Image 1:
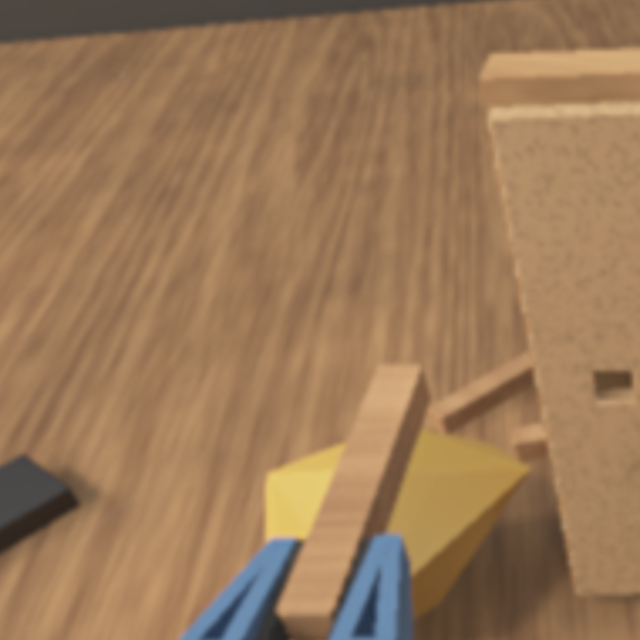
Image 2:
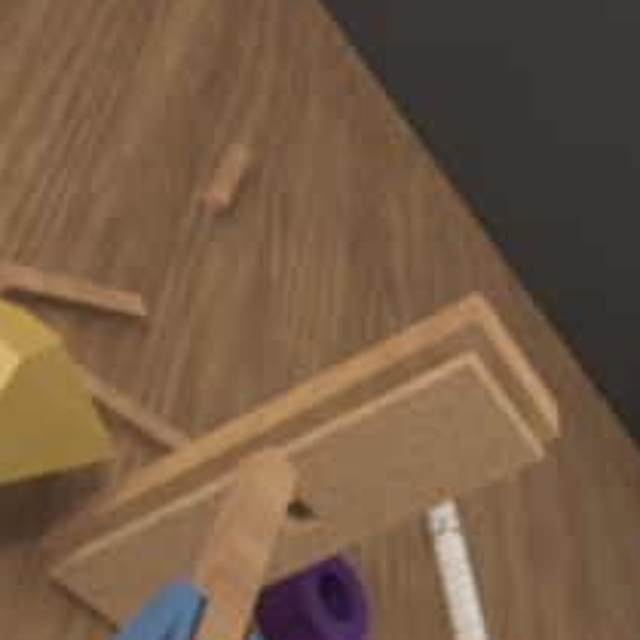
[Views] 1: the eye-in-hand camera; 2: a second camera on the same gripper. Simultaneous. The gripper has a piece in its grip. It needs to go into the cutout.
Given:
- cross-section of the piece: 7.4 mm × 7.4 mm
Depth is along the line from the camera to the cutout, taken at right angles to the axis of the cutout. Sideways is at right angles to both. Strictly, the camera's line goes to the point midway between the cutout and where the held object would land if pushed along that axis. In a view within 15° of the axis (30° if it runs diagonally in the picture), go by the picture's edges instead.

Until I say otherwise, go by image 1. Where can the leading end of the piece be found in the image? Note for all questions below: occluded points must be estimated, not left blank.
(405, 380)

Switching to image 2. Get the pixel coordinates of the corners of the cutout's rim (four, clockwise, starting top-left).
(272, 511), (299, 499), (320, 520), (294, 532)

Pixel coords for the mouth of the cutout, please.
(296, 516)

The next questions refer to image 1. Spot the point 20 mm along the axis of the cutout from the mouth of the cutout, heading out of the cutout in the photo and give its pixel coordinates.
(608, 449)

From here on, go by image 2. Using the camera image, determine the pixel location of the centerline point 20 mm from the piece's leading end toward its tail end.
(242, 538)

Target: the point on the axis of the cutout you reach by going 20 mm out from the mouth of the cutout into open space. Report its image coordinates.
(280, 575)

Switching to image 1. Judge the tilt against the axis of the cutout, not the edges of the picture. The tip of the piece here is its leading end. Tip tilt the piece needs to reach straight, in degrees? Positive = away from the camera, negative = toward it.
+1.9°

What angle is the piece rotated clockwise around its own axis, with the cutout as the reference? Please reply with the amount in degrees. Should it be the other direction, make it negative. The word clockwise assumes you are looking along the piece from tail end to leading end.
0.0

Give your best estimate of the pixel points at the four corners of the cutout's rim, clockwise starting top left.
(593, 372), (632, 371), (635, 401), (598, 402)

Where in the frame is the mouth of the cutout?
(614, 387)

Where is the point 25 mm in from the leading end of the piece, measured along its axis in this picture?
(367, 484)

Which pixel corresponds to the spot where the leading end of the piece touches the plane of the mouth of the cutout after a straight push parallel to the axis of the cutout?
(441, 286)

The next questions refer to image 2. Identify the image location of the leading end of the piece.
(270, 464)

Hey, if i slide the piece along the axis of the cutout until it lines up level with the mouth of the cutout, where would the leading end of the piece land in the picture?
(299, 376)

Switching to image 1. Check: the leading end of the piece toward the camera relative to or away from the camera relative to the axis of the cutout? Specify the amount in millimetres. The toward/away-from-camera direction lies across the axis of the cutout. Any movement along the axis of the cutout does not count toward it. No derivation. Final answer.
14.6 mm toward

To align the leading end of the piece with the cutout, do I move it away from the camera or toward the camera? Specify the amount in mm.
14.6 mm away
